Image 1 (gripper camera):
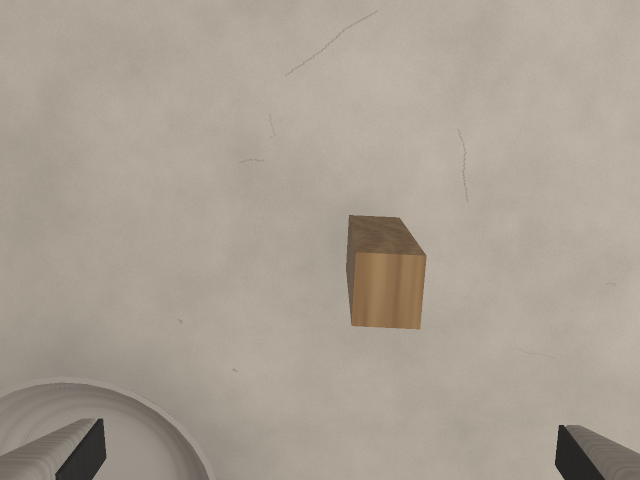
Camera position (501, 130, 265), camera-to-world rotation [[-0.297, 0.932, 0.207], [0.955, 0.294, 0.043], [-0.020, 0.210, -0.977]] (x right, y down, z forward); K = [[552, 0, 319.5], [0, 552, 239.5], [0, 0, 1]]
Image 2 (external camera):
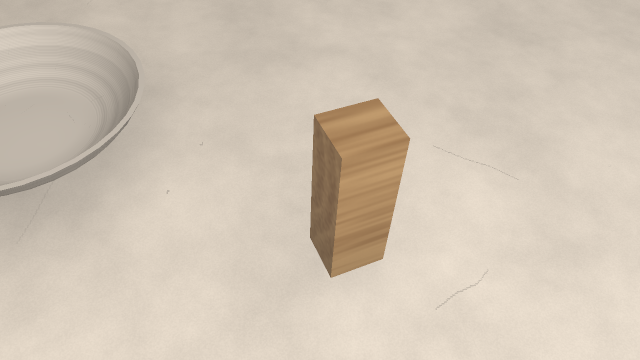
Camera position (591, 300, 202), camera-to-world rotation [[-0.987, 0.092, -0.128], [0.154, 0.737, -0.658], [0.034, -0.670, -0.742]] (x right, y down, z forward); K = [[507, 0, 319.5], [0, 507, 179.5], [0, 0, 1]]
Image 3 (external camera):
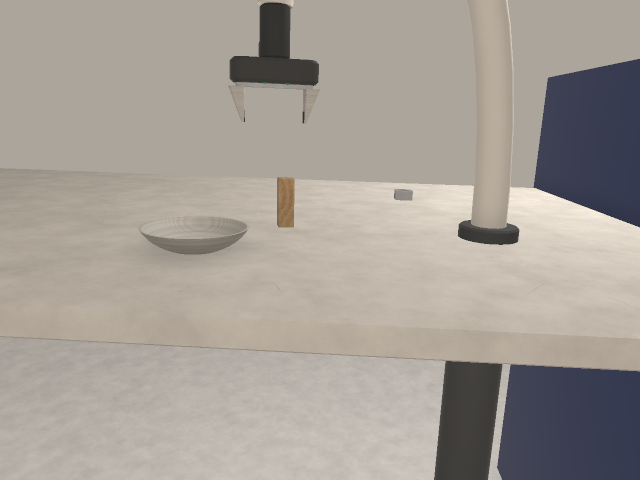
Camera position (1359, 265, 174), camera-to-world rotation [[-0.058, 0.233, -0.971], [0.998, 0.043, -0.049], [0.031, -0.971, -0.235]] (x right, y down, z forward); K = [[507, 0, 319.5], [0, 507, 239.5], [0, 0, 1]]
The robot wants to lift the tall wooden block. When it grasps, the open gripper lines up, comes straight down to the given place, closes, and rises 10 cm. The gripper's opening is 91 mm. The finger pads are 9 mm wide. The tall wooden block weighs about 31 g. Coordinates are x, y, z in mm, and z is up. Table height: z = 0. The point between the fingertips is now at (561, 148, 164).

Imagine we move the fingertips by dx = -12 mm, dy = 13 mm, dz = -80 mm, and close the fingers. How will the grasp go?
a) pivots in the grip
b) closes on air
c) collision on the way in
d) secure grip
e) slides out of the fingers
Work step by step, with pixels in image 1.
Open fingertips: (242, 286) and (511, 289)
Their height above the table: 84 mm
Way in: clear.
Between the pads: nothing. They close 6 mm short of it.
Answer: b
